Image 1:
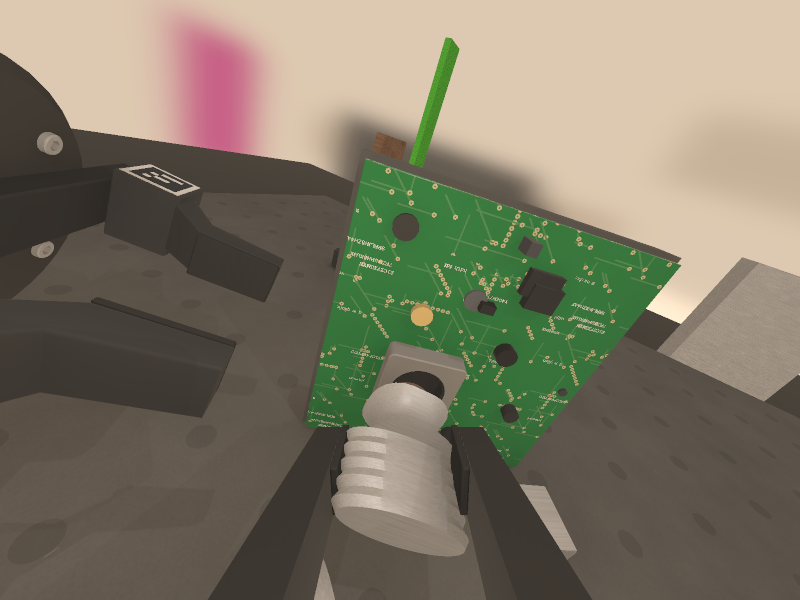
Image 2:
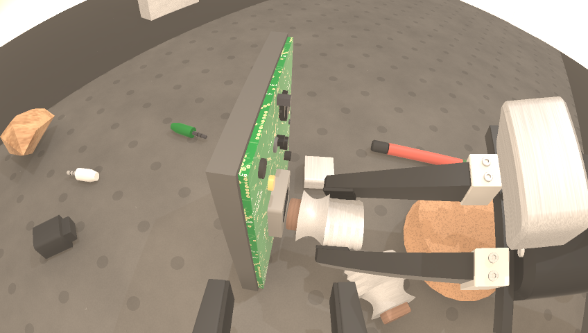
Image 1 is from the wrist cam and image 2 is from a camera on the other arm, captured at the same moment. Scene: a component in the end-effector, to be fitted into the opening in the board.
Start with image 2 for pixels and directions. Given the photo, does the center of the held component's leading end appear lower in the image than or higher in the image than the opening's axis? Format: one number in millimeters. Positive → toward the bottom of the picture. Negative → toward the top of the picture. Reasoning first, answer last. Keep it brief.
Leading end at (288,213), opening at (285,204)
Gap along the axis ≈ 2.1 mm
Pushed straight in, it lands at (284,213)
Its miss has a component of 8.3 px toward the bottom of the picture
Scale that way ≈ 1.89 px/mm
Offset = 8.3 / 1.89 = 4.4 mm
So: 4.4
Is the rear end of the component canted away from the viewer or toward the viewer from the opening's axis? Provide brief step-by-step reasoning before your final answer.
If it were straight, the component would be seen about 87° from end-on
It's seen about 85° from end-on
Its rear end leans 87 - 85 = 2° toward the viewer, so its leading end points away from the viewer
So: toward
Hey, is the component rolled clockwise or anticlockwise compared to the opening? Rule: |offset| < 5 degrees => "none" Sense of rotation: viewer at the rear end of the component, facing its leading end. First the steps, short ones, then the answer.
Across its leading end, its midline runs from (285,224) to (291,203)
Matched to the opening, that would run from (285,226) to (291,201)
So it's rolled about 13° clockwise
So: clockwise
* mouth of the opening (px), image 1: (417,392)
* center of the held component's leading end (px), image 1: (405,400)
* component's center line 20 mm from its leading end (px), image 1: (404,454)
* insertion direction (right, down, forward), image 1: [0.00, -0.48, 0.88]
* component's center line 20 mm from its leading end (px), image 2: (326,219)
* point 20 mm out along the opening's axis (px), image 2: (323,209)
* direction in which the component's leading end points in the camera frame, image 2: [-0.98, -0.15, 0.10]
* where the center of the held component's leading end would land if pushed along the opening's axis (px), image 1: (405,395)
